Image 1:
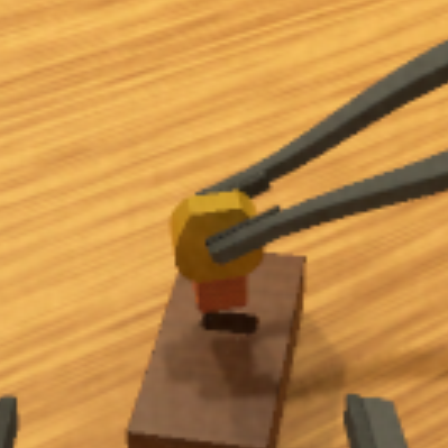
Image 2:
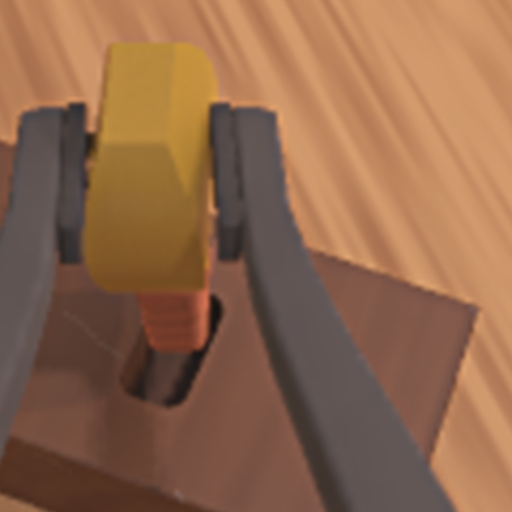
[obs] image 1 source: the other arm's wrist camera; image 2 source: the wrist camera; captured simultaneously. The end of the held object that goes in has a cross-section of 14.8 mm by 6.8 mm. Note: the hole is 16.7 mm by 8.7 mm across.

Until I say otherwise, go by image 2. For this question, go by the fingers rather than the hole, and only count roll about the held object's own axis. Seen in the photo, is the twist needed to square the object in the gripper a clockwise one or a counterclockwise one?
It's a counterclockwise twist.
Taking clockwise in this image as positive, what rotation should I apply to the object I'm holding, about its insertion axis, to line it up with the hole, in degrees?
+18.6°
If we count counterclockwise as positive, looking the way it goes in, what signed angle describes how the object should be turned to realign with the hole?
-18.6°
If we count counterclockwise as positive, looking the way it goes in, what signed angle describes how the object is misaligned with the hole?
18.6°
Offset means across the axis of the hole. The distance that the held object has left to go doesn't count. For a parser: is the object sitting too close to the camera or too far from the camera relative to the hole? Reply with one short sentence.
It is too far from the camera.
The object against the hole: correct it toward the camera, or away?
toward the camera
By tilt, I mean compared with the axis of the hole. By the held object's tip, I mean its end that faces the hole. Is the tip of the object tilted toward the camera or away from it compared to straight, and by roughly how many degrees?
Toward the camera, 3.4°
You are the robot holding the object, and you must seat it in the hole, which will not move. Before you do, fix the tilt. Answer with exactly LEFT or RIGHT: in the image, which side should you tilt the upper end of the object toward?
RIGHT
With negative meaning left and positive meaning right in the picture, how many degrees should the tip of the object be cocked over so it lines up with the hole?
-7.2°
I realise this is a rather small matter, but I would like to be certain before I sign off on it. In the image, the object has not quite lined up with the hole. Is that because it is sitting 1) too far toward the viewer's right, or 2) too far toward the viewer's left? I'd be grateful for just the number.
1
